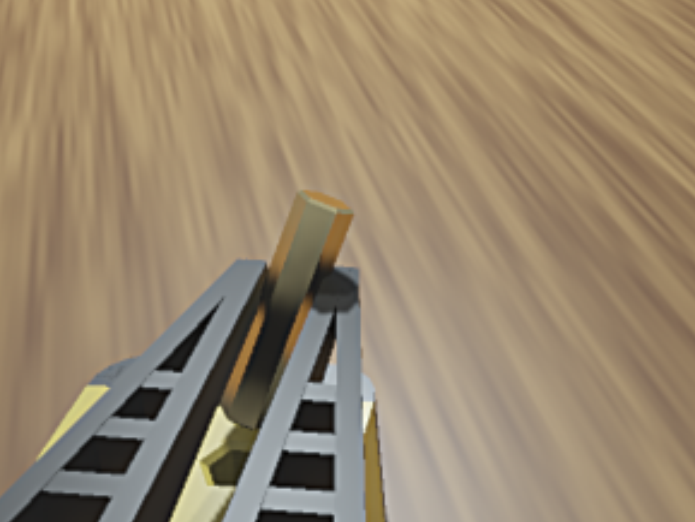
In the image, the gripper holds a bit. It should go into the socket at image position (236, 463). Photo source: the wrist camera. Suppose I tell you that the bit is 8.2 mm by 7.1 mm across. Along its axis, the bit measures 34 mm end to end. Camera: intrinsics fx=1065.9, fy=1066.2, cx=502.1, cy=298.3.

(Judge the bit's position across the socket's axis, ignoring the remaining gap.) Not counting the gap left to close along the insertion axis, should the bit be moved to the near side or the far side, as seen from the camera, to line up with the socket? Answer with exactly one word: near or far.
near

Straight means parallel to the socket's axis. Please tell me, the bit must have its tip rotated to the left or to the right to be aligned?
To the right.

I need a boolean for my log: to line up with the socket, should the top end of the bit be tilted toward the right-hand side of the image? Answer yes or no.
no

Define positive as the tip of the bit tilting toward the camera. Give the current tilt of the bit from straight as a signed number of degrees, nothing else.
12

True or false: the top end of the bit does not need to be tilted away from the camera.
True

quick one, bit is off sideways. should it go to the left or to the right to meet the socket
to the left

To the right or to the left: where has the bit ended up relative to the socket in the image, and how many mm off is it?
To the right, 2 mm
